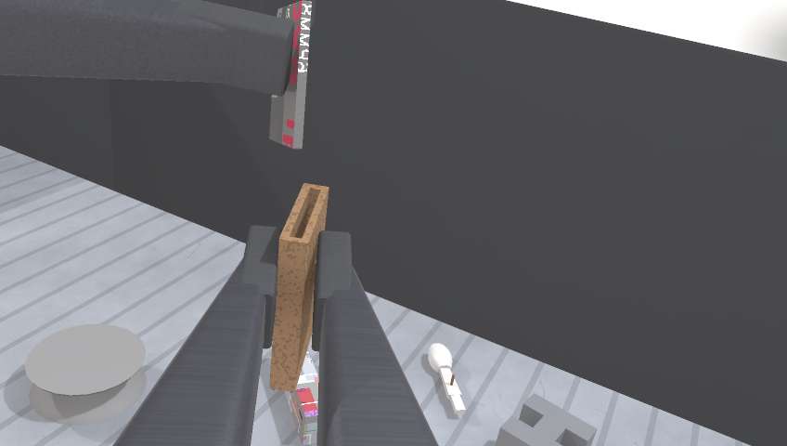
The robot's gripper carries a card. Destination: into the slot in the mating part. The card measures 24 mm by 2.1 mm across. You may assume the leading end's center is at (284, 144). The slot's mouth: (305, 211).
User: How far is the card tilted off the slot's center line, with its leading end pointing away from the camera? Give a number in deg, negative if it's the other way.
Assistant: -19
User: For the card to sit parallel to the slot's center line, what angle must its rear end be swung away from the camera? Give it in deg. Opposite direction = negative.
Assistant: -19
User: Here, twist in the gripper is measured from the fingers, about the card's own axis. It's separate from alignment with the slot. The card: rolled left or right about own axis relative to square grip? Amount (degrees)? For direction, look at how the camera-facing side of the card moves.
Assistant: 28° right
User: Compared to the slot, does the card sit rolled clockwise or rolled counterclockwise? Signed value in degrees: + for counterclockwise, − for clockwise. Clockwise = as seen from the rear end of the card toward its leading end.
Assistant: +25
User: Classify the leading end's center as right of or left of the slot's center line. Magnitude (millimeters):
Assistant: 6.2 mm left
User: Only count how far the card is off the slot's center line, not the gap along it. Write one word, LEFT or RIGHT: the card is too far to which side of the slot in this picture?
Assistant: LEFT
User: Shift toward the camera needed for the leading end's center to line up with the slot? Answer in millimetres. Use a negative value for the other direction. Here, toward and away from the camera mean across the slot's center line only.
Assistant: +11.2
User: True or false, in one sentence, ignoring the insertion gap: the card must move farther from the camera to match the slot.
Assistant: False, it must not move farther from the camera.
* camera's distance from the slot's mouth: 16.2 cm
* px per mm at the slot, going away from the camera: 2.1
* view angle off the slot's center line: 61°
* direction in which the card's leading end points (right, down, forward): [-0.09, 0.98, 0.18]
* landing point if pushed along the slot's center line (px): (281, 187)
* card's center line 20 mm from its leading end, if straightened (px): (289, 62)
